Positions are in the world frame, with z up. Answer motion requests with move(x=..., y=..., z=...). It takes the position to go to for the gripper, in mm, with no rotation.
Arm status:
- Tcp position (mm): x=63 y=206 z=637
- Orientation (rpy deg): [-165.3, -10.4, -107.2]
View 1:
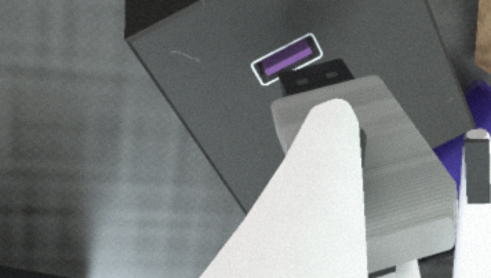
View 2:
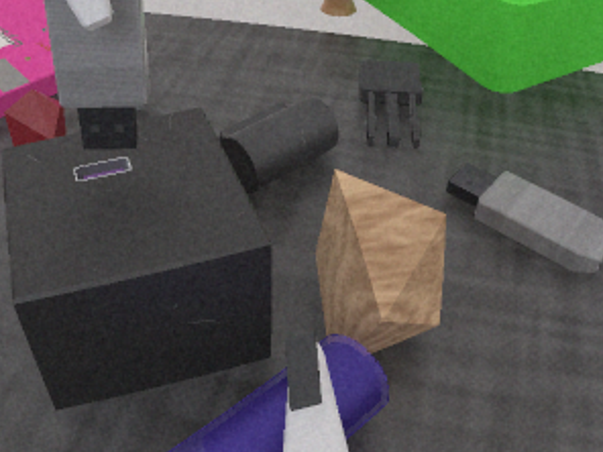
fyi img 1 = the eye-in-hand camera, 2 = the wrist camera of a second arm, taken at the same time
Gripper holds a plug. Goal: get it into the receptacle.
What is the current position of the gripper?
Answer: x=63 y=206 z=637
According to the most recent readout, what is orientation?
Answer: [-165.3, -10.4, -107.2]
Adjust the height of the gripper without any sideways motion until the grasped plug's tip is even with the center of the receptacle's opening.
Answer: move(x=63, y=206, z=630)
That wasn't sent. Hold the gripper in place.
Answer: move(x=63, y=206, z=637)
